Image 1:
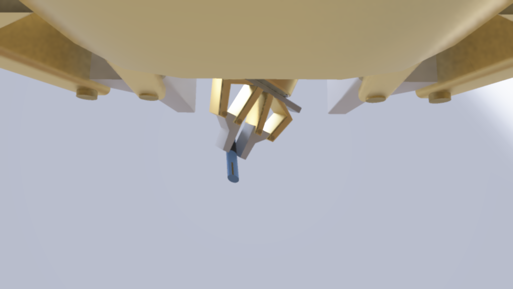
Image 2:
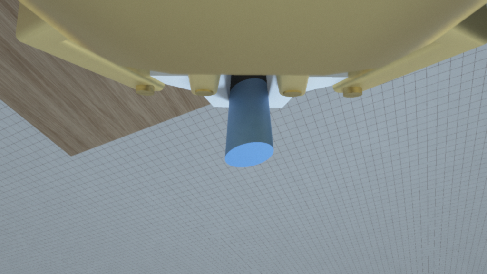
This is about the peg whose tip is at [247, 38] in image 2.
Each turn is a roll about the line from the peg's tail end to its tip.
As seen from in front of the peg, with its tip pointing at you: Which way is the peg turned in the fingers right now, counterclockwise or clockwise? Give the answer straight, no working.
Clockwise
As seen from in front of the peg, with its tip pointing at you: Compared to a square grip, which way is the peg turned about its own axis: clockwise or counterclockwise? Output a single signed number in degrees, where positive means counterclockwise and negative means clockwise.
-24
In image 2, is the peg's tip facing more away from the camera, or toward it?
Away
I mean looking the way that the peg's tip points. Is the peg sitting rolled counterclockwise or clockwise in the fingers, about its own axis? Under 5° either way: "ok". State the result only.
Counterclockwise
